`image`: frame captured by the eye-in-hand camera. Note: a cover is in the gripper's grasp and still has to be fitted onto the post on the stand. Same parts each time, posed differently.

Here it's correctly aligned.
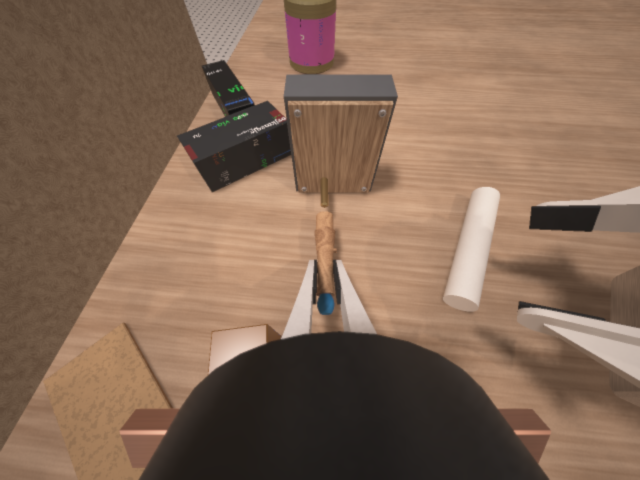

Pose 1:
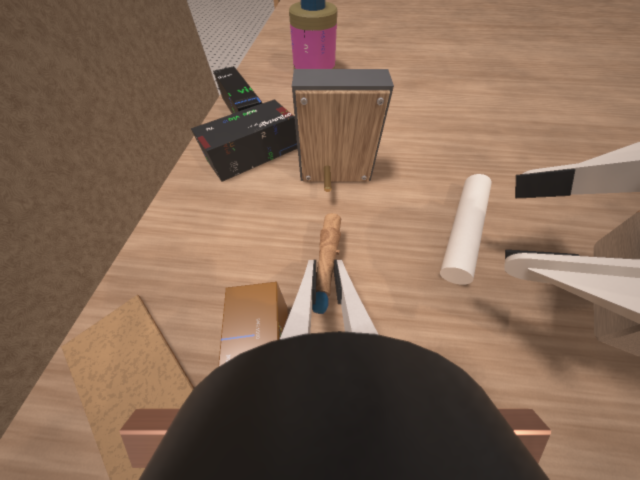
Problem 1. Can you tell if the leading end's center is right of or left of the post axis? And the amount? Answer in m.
right, 0.0036 m

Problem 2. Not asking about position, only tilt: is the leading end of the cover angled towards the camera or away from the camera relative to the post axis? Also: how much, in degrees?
away, 0.8°

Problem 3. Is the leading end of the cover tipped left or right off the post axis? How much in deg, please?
right, 8.7°
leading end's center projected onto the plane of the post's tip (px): (331, 190)
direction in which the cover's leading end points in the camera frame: [0.15, -0.83, 0.53]

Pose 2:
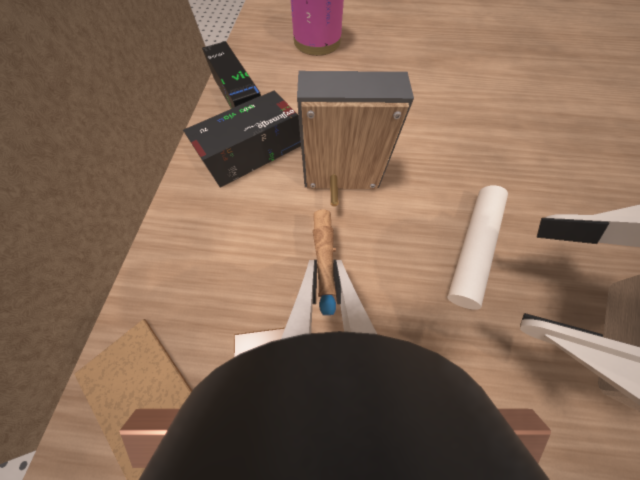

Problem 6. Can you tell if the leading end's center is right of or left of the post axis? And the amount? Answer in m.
left, 0.0097 m

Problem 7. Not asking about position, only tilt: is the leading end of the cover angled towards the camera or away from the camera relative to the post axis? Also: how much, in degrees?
towards, 0.2°

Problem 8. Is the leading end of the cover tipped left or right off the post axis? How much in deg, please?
left, 2.8°
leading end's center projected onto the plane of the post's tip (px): (322, 201)
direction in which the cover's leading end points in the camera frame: [-0.05, -0.91, 0.40]

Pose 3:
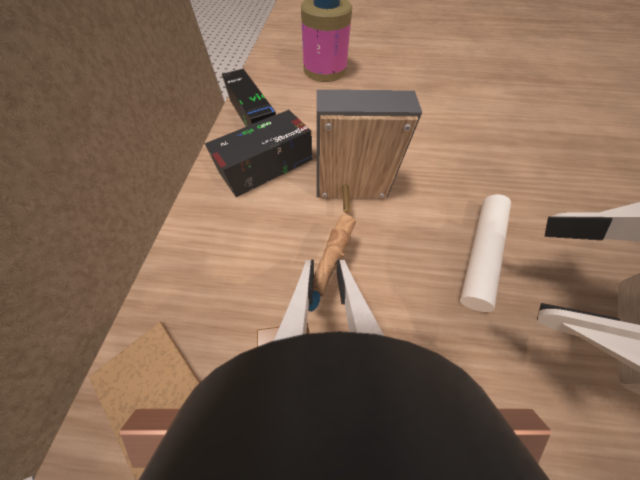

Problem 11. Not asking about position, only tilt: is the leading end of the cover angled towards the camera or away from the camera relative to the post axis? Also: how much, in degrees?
away, 4.0°

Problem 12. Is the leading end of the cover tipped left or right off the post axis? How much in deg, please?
right, 23.2°
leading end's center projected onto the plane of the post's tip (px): (346, 204)
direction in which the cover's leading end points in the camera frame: [0.40, -0.80, 0.45]

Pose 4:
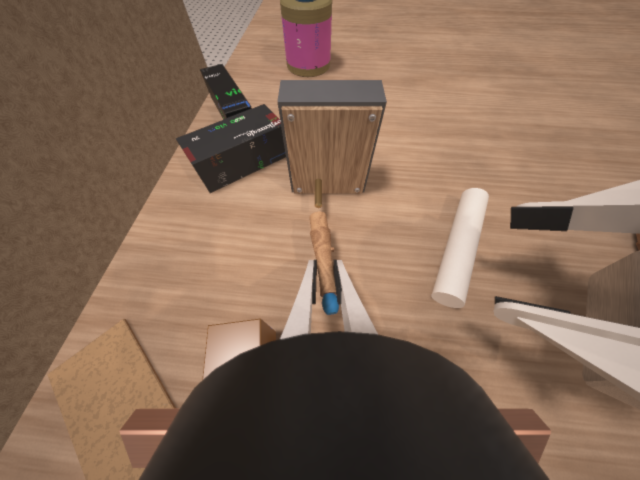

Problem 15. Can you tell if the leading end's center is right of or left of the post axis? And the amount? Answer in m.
left, 0.0003 m

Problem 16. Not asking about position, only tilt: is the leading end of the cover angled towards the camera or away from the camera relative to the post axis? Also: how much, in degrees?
towards, 0.1°

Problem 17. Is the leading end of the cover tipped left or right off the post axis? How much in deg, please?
left, 7.0°
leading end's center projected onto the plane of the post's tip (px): (317, 202)
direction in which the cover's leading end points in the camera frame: [-0.12, -0.87, 0.48]

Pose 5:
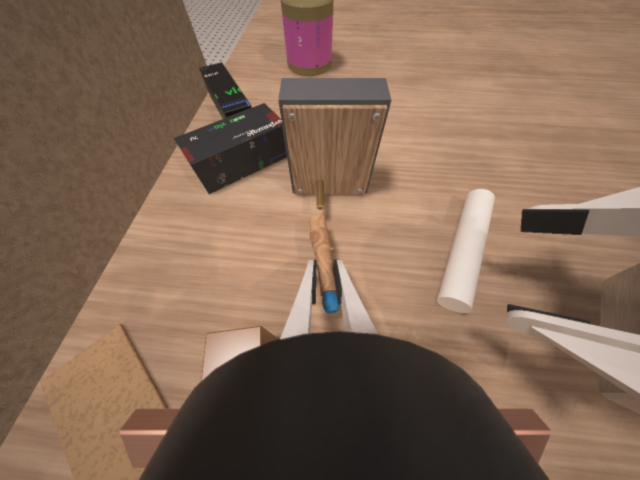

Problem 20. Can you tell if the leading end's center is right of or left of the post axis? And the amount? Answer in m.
left, 0.0023 m

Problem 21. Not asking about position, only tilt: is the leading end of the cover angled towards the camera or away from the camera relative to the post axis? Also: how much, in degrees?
away, 5.1°

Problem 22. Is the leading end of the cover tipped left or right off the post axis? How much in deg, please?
left, 7.6°
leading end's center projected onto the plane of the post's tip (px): (317, 209)
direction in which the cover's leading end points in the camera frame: [-0.13, -0.82, 0.56]
